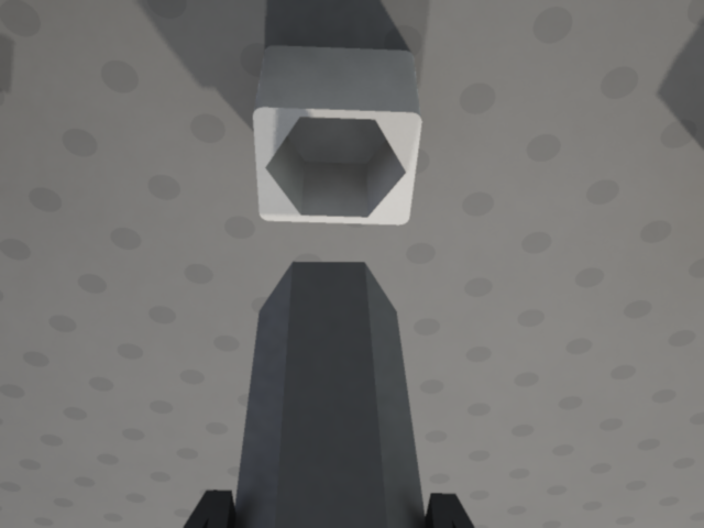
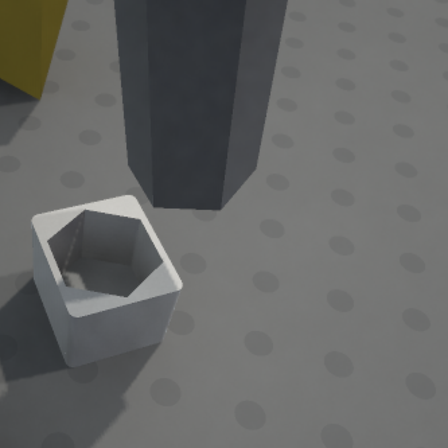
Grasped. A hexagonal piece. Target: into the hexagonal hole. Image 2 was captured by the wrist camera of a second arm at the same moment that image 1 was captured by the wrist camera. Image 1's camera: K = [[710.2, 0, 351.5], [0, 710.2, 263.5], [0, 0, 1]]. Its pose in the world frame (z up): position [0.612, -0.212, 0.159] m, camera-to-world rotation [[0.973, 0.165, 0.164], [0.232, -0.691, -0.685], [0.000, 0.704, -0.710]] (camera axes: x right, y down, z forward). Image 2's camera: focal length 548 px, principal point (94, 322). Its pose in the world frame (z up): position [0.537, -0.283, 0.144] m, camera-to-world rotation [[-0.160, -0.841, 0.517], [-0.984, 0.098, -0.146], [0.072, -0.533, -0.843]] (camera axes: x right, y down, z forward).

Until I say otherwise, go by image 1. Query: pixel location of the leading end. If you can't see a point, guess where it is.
(328, 311)

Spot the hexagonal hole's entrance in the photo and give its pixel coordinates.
(336, 170)

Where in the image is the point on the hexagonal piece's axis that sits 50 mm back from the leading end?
(329, 495)

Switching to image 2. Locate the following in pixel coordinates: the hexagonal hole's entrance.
(105, 251)

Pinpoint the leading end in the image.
(190, 167)

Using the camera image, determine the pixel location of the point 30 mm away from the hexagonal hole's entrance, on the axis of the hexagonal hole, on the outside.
(116, 167)

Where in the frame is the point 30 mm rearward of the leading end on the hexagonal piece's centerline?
(196, 54)

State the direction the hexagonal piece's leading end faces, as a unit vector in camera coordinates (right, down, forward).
[0.12, 0.49, 0.86]

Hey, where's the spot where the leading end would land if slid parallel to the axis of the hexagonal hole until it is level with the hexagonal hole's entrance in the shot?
(170, 237)

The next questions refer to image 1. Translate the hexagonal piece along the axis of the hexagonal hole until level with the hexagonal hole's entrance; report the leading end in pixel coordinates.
(330, 233)

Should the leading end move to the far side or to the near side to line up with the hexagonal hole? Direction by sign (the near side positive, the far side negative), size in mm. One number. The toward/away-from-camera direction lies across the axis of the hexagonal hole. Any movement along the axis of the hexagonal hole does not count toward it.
+19.7

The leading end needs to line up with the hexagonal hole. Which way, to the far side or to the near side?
Near side

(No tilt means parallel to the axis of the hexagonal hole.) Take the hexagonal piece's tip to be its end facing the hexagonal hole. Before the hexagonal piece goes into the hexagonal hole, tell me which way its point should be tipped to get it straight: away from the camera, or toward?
Toward

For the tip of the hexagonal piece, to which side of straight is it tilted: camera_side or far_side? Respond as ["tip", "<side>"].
["tip", "far_side"]

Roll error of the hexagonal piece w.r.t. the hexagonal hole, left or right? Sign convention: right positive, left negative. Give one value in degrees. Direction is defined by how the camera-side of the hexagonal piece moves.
-1
